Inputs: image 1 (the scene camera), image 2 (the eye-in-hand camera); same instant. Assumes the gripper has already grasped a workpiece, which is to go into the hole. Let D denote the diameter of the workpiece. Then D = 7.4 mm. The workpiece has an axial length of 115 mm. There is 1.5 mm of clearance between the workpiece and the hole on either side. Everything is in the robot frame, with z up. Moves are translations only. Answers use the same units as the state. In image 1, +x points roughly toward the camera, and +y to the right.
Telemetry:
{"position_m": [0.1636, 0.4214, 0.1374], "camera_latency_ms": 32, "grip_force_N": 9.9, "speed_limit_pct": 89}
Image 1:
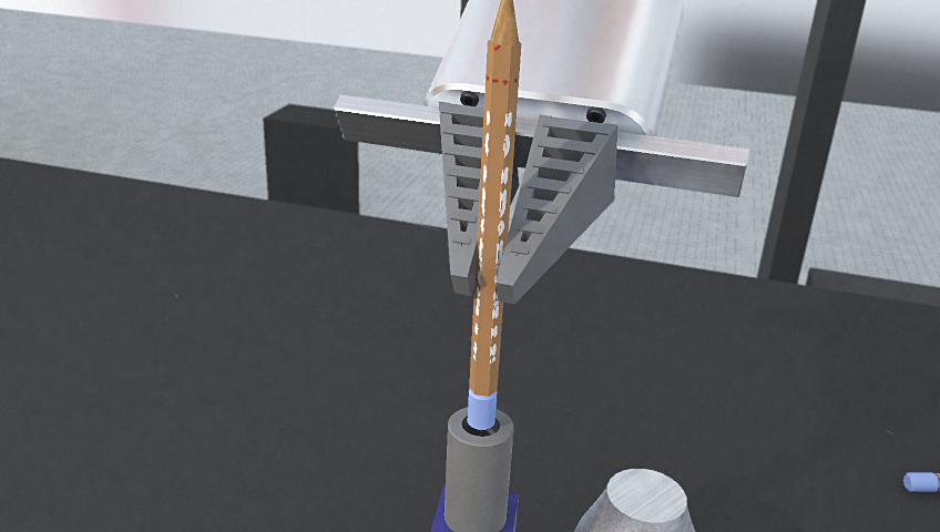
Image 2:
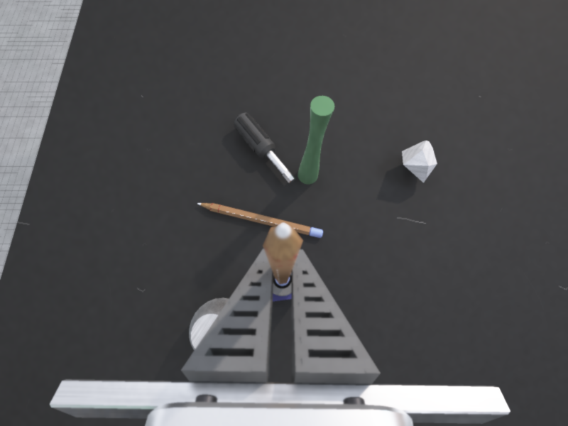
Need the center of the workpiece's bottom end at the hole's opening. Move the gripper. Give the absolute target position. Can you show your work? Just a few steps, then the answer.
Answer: Now at [0.1636, 0.4214, 0.1374]
Move by [-0.0001, 0.0000, -0.0002]
x: 0.1636 - 0.0001 = 0.1635
y: 0.4214 + 0.0000 = 0.4214
z: 0.1374 - 0.0002 = 0.1372
So: [0.1635, 0.4214, 0.1372]
